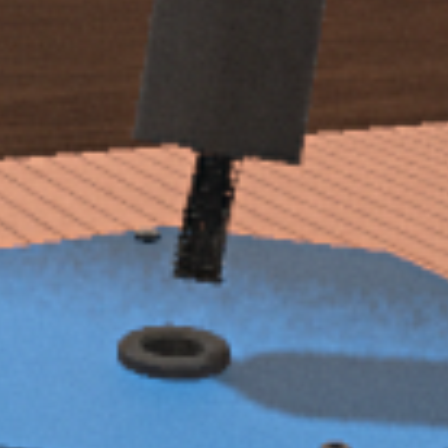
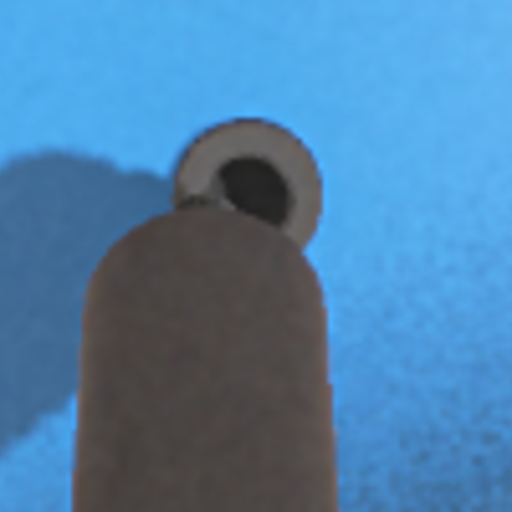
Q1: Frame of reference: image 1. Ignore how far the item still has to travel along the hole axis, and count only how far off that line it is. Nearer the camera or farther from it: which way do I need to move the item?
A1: Farther from it.
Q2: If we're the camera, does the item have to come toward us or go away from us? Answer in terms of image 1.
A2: away from us
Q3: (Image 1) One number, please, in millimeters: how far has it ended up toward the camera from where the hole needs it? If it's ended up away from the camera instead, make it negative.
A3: +3 mm
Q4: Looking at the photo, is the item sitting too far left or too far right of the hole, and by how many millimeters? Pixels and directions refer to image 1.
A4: Too far right, 3 mm
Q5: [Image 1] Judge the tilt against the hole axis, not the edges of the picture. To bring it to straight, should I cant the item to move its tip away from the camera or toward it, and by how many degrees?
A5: Tip away from the camera, 14°
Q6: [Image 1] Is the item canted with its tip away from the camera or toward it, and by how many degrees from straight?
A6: Tip toward the camera, 14°
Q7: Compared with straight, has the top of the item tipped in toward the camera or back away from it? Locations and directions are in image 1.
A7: It has tipped 14 degrees back away from the camera.
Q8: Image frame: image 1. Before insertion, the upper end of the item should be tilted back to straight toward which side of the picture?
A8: Left
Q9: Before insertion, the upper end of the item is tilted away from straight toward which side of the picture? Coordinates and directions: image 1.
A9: Right
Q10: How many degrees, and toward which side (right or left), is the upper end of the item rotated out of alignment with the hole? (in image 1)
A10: 6° to the right
